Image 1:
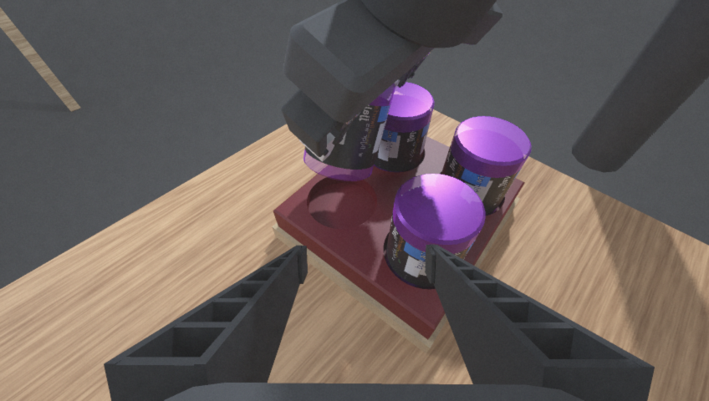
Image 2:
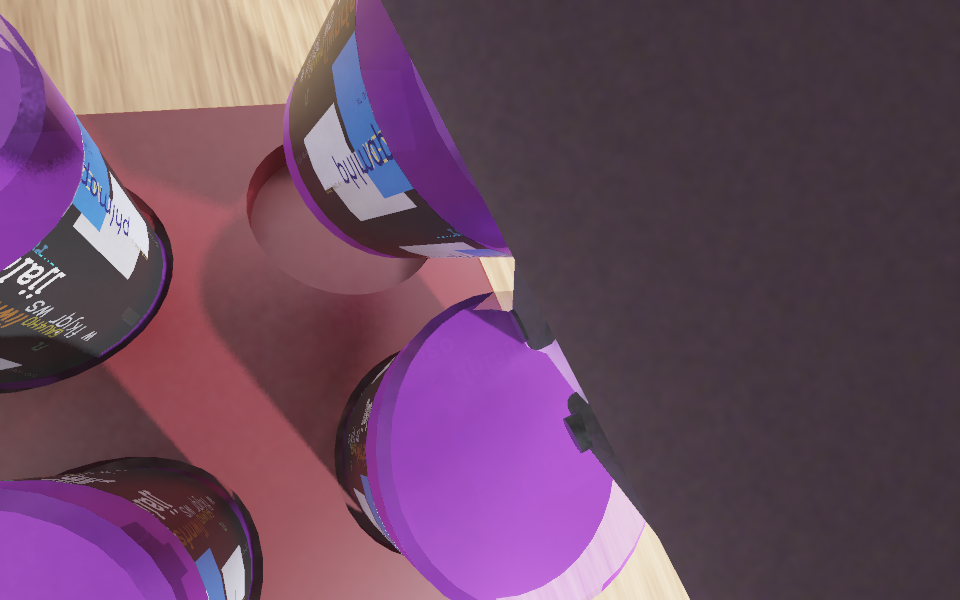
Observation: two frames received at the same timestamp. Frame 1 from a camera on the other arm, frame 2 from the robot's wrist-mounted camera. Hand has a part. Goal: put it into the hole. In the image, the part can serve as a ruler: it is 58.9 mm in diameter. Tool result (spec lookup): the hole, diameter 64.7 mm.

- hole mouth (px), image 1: (342, 199)
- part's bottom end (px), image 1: (337, 166)
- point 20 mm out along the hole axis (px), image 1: (341, 185)
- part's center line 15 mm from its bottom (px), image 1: (341, 149)
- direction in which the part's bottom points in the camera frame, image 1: [-0.22, 0.85, 0.47]
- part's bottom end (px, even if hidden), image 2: (393, 155)
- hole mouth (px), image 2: (350, 208)
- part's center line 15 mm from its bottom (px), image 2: (416, 143)
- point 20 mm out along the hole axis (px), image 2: (356, 175)
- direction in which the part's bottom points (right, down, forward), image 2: [-0.56, -0.08, 0.83]
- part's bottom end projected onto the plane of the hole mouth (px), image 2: (375, 216)
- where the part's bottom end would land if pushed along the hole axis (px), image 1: (338, 192)
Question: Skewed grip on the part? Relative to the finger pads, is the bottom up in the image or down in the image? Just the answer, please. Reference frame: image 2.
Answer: up
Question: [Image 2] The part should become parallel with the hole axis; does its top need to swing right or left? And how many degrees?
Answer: left, 15.9°
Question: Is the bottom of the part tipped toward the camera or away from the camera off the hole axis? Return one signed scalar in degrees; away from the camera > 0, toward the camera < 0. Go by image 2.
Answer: 20.5
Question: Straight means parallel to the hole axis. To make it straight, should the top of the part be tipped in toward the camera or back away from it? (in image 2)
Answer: It should be tipped 20.5 degrees back away from the camera.
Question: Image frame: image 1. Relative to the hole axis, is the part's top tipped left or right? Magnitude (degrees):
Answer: right, 14.1°
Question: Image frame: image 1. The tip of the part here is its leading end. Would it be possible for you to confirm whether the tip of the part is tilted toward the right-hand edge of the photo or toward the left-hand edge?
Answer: It is tilted toward the left-hand edge.
